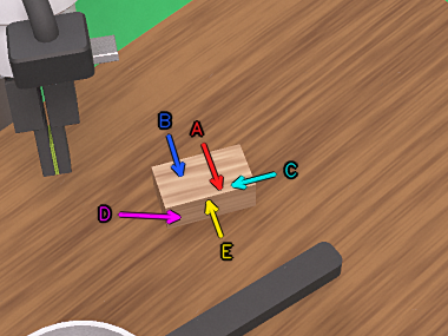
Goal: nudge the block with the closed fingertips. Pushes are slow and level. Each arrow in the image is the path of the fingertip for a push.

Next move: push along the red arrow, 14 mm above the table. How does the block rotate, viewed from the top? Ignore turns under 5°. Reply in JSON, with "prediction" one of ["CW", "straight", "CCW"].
{"prediction": "CW"}
